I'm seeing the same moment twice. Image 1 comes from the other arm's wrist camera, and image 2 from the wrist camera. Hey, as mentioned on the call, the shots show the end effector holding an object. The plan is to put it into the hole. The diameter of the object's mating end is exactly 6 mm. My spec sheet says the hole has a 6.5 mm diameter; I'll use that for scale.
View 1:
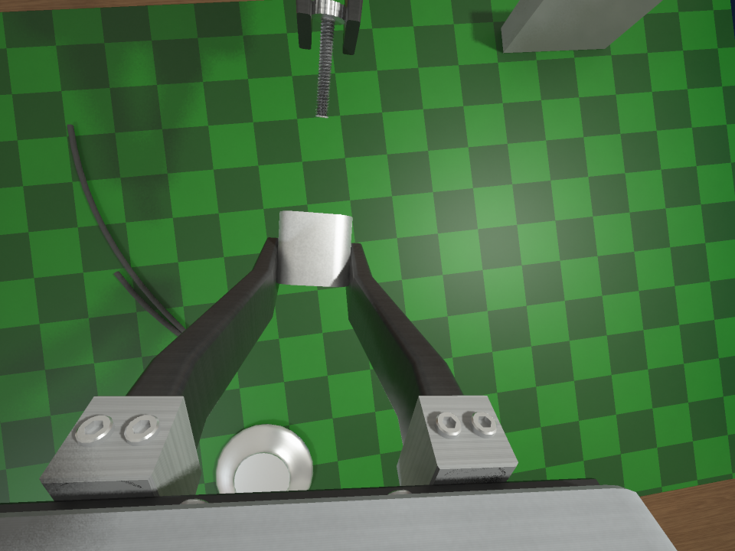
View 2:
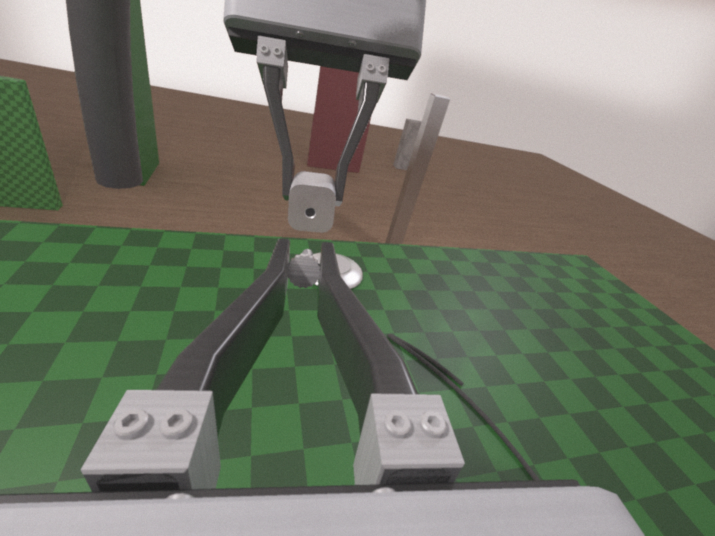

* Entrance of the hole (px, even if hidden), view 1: (318, 217)
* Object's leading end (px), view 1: (321, 117)
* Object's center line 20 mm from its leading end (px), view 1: (325, 66)
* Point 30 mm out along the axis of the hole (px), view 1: (321, 148)
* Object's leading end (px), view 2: (307, 254)
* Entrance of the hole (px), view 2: (310, 212)
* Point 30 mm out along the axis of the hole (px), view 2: (308, 232)
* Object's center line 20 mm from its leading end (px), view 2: (305, 261)
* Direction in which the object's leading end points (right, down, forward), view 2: [-0.10, -0.21, 0.97]
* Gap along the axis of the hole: 45 mm
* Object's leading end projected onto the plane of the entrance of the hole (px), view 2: (310, 220)
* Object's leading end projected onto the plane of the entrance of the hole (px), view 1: (316, 218)

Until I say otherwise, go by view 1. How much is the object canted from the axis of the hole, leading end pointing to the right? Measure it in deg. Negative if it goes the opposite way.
-1

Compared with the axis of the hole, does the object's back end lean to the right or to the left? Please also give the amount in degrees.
1° right

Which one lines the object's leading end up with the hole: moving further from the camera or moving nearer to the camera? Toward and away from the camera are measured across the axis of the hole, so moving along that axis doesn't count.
Nearer

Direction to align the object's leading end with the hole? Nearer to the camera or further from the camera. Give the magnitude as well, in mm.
6 mm nearer

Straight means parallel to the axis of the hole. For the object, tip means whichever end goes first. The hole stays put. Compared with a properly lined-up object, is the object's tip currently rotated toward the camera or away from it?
The tip is rotated 19° away from the camera.

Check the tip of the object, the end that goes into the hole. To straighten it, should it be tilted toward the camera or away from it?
Toward the camera

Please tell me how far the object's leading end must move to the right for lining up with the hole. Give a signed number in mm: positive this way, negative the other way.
1

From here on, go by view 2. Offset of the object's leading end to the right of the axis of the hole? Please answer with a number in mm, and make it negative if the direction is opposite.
1

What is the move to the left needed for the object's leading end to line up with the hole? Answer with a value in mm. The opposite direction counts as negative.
1

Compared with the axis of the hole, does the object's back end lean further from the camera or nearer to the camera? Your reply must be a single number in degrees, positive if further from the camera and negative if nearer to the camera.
-19
